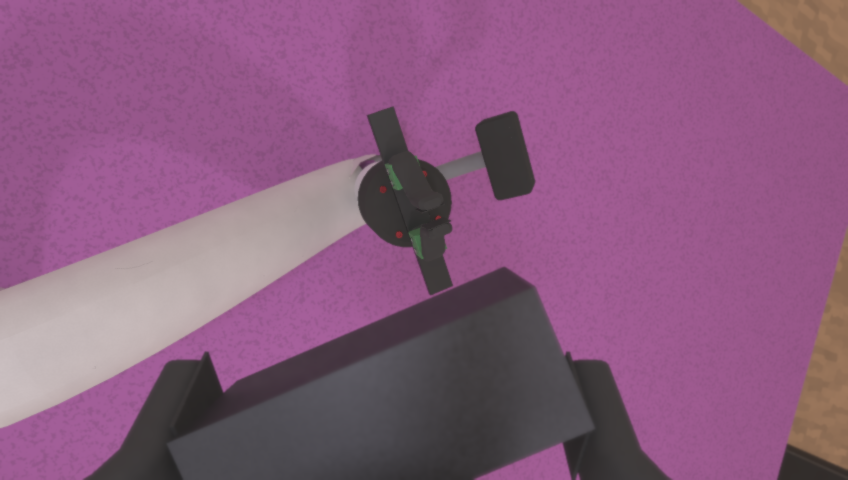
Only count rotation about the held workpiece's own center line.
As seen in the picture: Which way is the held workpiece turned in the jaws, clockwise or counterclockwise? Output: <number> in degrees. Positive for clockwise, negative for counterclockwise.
-23
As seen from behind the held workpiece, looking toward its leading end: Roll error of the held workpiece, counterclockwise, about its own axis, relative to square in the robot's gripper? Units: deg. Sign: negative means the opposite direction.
23
